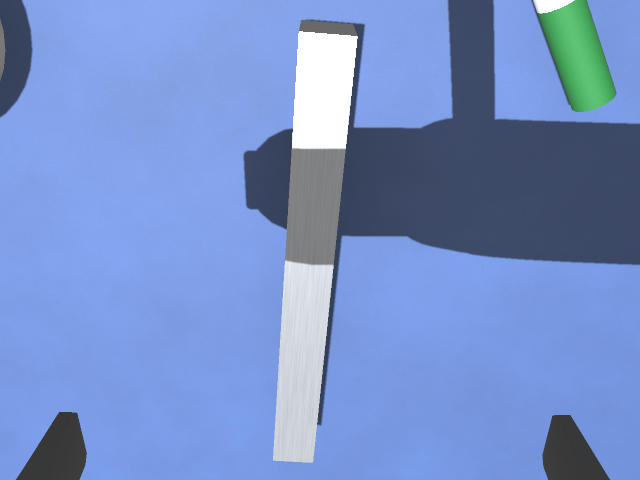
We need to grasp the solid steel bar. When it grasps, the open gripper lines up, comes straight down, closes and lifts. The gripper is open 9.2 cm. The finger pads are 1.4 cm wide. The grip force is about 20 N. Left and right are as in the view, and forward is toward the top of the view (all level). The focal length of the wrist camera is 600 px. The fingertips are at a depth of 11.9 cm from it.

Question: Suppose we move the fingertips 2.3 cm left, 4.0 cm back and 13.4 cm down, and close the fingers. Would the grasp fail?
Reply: No.

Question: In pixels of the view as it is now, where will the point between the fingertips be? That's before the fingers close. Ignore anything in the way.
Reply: (262, 266)

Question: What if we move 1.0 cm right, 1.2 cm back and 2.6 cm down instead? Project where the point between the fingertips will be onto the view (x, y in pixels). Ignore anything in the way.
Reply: (357, 389)

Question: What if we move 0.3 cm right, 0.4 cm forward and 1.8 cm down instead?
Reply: (330, 358)
